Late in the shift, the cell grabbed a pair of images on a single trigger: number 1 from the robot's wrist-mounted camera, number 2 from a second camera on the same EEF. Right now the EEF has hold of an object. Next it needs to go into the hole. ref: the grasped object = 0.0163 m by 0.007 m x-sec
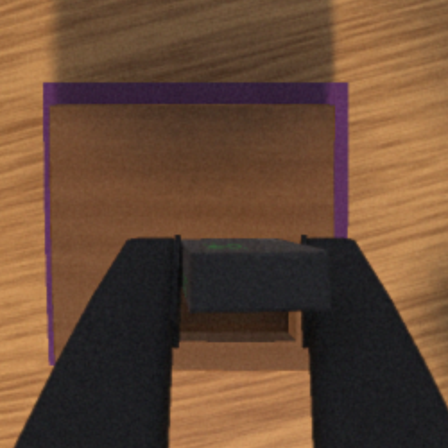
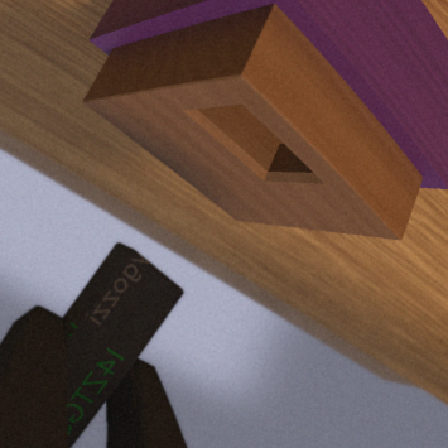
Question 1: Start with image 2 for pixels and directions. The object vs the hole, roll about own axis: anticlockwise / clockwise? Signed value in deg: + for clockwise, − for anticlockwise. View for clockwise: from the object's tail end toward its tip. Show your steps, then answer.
Across its tip, its midline runs from (127, 245) to (175, 284)
Matched to the hole, that would run from (127, 245) to (175, 284)
So it's rolled about 0°
Answer: 0
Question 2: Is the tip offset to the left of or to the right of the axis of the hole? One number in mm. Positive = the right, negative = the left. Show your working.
Tip at (152, 265), hole at (254, 146)
Gap along the axis ≈ 28.7 mm
Pushed straight in, it lands at (210, 147)
Its miss has a component of 39.7 px to the left
Scale that way ≈ 4.81 px/mm
Offset = 39.7 / 4.81 = 8.3 mm
Answer: -8.3
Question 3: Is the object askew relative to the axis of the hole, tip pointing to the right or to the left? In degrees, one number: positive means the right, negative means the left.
9
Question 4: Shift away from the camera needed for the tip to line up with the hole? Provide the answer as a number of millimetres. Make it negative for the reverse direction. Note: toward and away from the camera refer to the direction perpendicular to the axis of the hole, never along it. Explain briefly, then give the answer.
Image 2: tip at (152, 265), hole at (254, 146)
Image 1: tip at (228, 259), hole at (230, 300)
Let g be the gap along the axis, d the offset away from image 2's camera, and s the offset to the right in image 2
s ≈ -8.2 mm
In image 2 it looks 30.7 mm out along the axis: 0.92 g + 0.39 d + 0.01 s = 30.7
In image 1 it looks -7.0 mm out along the axis: 0.23 g - 0.75 d + 0.62 s = -7.0
Solving: g = 28.7 mm, d = 11.3 mm
Answer: -11.3
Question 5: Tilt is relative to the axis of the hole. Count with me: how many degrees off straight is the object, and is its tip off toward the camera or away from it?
3 degrees, toward the camera.
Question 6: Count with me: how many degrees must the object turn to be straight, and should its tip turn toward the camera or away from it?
3 degrees, away from the camera.
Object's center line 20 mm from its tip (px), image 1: (238, 266)
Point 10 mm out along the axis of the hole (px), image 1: (229, 312)
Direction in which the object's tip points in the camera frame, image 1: [-0.09, 0.14, 0.99]
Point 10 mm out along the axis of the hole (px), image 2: (235, 189)
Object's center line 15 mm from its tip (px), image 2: (109, 325)
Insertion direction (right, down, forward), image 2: [0.46, -0.87, 0.17]
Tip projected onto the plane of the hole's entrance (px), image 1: (230, 232)
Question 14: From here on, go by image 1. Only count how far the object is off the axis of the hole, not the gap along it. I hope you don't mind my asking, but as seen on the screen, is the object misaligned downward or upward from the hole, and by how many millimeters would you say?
Upward, 13.9 mm
